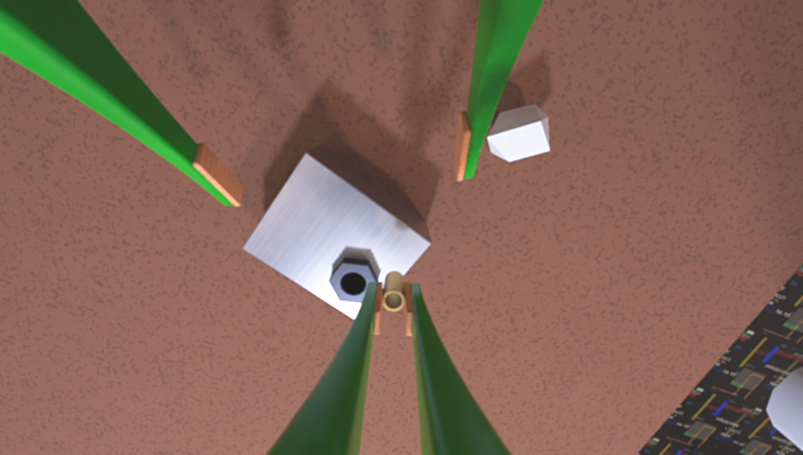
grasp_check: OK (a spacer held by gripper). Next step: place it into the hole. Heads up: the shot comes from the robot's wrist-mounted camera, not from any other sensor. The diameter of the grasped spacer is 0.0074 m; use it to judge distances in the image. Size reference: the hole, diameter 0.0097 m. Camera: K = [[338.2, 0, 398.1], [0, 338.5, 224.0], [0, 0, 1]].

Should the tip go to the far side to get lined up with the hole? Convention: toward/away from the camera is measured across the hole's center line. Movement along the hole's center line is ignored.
yes

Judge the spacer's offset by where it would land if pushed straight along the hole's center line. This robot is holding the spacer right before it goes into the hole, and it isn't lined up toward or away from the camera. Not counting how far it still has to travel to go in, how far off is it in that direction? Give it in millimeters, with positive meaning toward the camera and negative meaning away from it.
+11 mm

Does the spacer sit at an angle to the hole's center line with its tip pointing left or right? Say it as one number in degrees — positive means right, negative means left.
2

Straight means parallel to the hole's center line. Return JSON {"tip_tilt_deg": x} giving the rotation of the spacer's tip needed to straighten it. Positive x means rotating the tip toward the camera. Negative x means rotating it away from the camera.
{"tip_tilt_deg": 8}

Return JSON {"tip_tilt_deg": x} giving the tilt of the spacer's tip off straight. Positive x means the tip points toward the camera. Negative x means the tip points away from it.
{"tip_tilt_deg": -8}

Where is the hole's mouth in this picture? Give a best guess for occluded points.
(353, 284)

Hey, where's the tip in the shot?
(394, 280)

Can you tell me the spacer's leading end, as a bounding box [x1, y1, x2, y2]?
[384, 270, 404, 289]

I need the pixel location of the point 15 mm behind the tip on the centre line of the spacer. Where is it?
(393, 297)

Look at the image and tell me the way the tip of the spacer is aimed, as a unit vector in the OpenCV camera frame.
[0.00, -0.20, 0.98]

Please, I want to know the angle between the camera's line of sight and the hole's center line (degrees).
30 degrees

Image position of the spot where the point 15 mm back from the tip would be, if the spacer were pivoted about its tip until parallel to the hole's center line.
(393, 302)

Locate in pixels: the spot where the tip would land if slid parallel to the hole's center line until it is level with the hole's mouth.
(394, 265)
